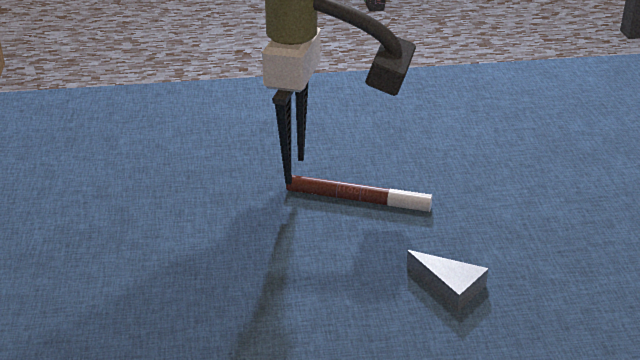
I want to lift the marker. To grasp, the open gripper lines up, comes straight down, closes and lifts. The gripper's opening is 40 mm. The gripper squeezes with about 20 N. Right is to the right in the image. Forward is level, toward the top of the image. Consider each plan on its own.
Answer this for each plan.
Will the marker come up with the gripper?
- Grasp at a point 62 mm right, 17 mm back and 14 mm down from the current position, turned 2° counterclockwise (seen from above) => Yes
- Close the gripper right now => No
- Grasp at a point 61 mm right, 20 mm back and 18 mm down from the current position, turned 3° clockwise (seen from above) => Yes
